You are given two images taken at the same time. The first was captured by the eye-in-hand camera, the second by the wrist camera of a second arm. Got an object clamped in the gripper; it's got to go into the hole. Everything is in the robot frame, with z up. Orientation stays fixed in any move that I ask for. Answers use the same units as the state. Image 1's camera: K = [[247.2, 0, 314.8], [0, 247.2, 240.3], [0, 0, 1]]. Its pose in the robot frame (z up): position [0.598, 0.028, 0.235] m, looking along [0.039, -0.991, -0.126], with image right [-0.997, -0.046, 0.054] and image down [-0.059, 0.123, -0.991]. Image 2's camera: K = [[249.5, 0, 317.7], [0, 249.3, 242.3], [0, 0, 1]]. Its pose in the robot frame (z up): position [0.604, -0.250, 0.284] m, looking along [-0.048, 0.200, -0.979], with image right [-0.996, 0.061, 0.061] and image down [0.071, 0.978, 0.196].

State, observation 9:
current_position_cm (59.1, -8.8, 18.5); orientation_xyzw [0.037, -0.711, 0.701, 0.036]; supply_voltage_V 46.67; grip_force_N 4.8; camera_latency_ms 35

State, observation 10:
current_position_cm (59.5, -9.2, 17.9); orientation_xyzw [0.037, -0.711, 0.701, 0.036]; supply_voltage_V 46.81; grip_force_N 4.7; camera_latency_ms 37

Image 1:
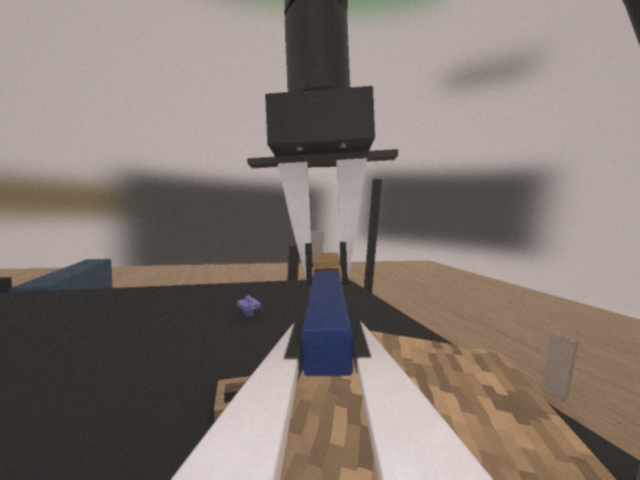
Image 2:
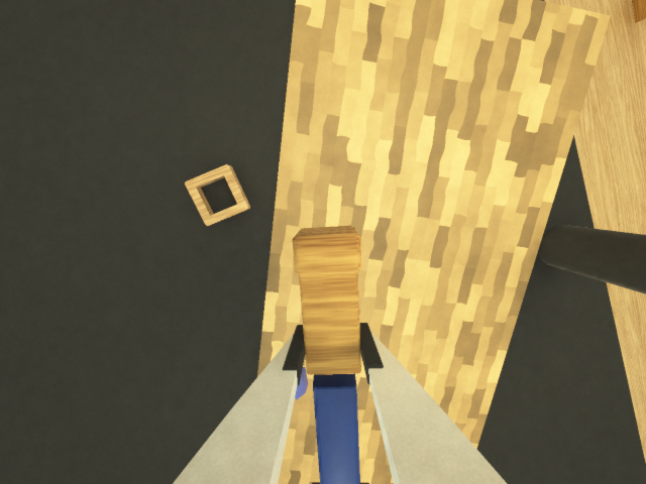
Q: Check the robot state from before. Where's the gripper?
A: (59.5, -9.2, 17.9)
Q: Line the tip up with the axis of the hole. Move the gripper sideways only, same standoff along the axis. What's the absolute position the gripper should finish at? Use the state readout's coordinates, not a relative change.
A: (59.5, -9.2, 17.9)
